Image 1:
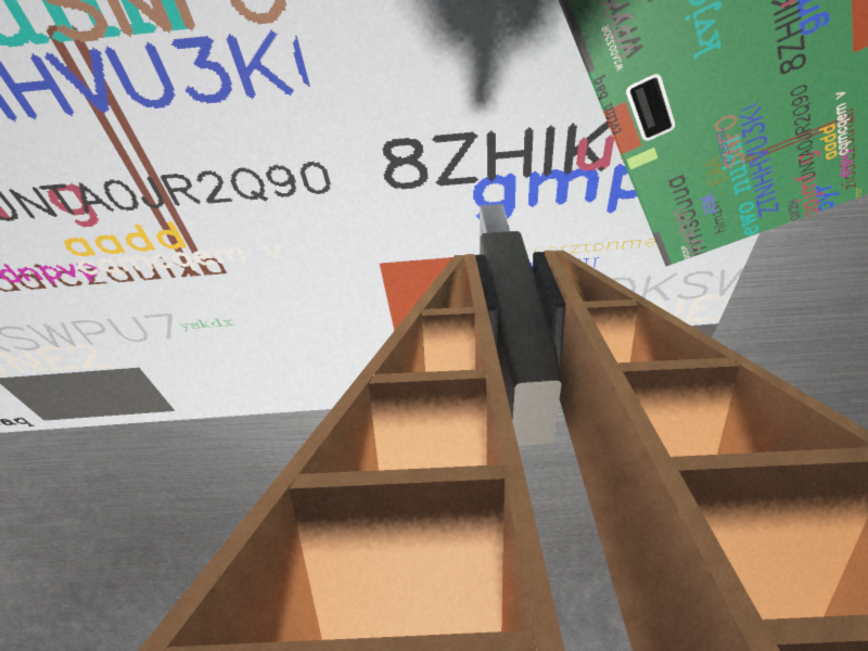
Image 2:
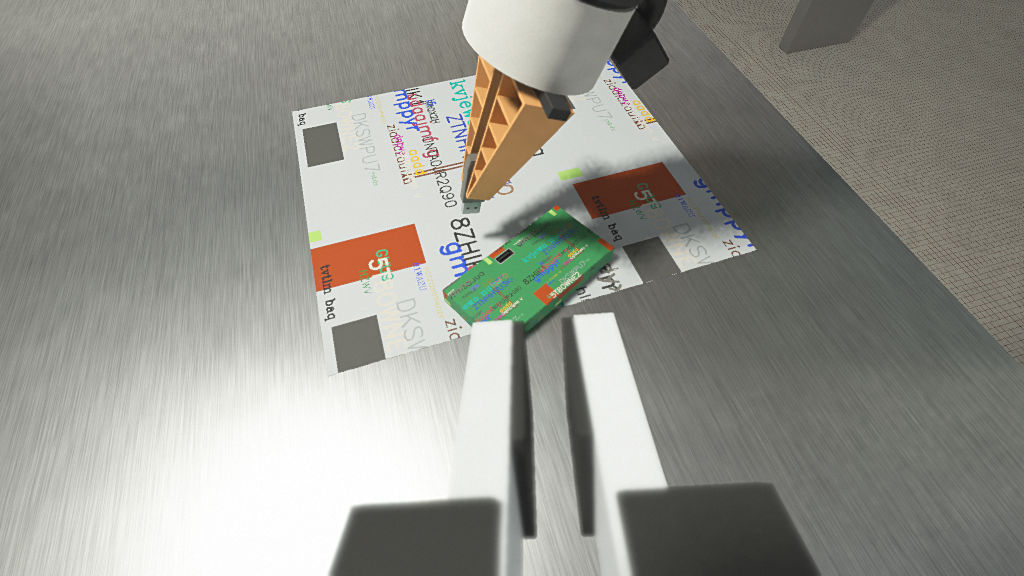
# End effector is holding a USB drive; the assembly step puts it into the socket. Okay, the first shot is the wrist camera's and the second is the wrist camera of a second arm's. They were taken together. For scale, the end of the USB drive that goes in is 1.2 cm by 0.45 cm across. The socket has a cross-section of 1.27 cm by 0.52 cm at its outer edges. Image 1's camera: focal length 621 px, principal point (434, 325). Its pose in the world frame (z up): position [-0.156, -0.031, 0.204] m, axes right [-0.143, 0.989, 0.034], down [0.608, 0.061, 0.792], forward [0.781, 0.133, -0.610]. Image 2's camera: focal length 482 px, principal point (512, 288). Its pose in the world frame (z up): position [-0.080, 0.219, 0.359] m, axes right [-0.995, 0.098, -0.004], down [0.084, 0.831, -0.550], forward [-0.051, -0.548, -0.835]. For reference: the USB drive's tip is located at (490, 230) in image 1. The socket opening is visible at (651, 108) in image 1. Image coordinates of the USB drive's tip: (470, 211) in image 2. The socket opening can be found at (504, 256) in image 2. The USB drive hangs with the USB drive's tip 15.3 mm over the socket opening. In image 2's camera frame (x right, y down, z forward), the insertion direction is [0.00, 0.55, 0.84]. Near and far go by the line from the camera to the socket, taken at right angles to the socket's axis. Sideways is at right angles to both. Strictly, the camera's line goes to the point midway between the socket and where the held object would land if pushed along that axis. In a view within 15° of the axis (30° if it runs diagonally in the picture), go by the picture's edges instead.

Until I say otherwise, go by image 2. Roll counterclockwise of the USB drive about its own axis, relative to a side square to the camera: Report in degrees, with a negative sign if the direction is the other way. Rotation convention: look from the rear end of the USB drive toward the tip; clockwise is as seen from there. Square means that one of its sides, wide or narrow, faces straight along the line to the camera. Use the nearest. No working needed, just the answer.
20
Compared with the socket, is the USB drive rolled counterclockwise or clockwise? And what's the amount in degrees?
28° clockwise
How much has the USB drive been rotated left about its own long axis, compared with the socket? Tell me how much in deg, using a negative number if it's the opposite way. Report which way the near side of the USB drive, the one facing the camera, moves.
28
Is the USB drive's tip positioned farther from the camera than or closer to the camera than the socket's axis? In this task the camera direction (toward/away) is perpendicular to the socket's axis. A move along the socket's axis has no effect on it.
Farther
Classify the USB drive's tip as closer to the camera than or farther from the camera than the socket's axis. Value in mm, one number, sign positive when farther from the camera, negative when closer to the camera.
28
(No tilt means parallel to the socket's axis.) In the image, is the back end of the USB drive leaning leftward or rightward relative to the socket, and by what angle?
Rightward, 11°
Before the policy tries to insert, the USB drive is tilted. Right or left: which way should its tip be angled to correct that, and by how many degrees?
Right, 11 degrees
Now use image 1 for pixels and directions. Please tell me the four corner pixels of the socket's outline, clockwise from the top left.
(628, 89), (656, 75), (672, 127), (646, 138)
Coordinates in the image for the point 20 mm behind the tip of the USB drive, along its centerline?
(505, 293)
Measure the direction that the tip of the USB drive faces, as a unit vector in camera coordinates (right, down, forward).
[-0.06, -0.65, 0.75]
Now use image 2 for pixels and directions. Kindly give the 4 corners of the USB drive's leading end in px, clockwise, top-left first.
(460, 209), (477, 208), (479, 213), (462, 214)
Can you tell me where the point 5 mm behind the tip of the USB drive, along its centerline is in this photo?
(471, 206)
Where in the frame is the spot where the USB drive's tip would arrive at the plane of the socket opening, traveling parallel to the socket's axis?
(471, 226)
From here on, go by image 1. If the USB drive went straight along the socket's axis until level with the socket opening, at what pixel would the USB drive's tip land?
(484, 180)
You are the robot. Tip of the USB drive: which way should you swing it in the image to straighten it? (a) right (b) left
a
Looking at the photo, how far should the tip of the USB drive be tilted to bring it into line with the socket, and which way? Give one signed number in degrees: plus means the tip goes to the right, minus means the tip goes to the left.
6°
